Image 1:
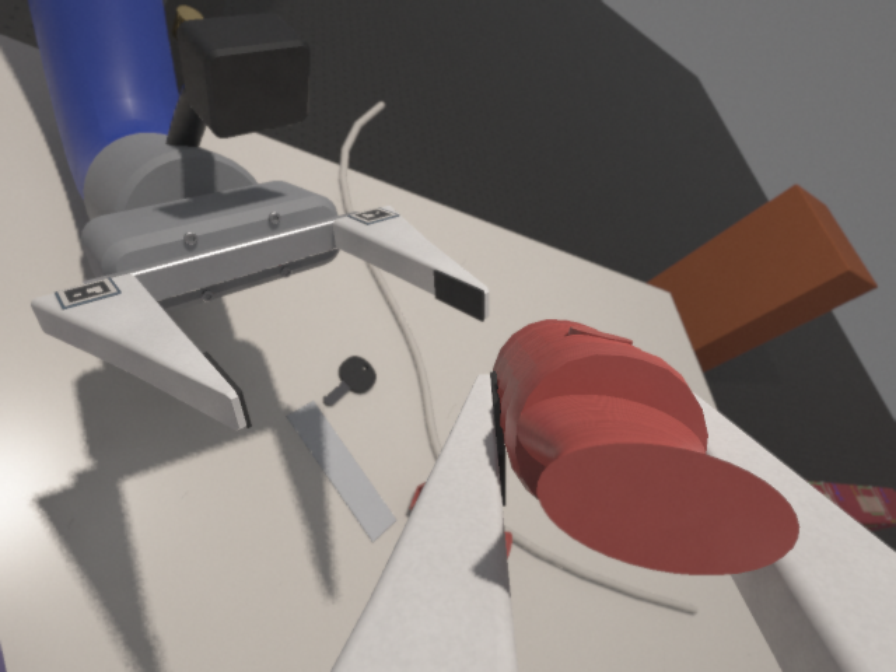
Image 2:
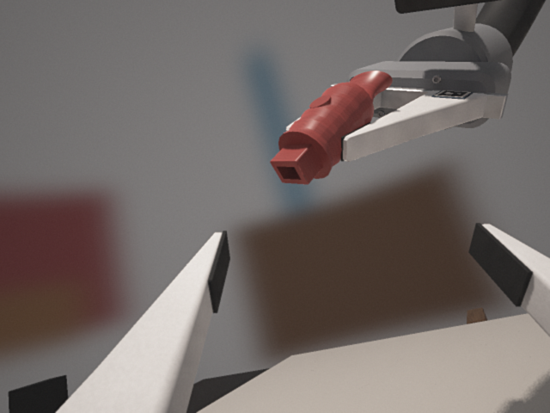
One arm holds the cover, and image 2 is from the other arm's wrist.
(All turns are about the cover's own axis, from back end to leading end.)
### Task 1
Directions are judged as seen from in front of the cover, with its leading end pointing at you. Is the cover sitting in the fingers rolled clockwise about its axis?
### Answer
no
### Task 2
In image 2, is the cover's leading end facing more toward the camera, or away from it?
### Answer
toward
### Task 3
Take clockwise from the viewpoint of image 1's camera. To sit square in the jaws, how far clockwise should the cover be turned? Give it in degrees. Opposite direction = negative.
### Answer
-14
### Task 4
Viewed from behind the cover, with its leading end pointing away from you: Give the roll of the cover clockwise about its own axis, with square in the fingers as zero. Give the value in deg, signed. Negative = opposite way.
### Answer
14
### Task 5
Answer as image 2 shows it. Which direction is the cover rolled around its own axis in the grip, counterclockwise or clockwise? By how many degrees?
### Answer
14° counterclockwise
